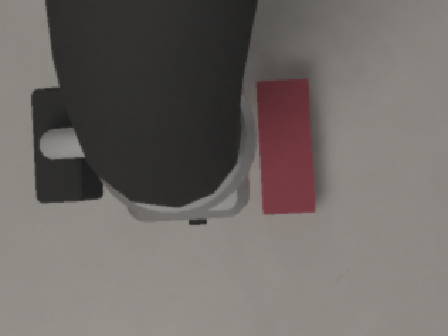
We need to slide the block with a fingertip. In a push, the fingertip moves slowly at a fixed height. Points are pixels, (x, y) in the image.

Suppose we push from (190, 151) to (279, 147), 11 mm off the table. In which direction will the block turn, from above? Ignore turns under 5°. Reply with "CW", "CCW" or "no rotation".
no rotation
